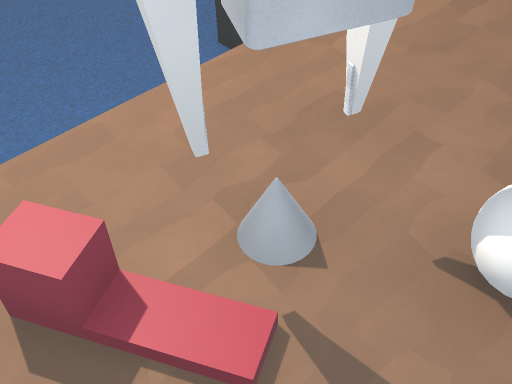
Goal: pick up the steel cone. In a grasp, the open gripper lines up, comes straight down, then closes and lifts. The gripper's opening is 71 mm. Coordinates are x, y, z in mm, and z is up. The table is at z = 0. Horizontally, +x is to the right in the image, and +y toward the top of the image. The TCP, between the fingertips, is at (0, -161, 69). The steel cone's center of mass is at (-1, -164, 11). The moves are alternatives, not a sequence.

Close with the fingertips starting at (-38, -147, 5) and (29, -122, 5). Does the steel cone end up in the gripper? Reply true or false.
false

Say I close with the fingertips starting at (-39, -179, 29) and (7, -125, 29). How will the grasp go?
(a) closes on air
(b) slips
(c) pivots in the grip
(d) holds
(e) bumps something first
a

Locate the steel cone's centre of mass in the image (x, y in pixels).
(276, 220)
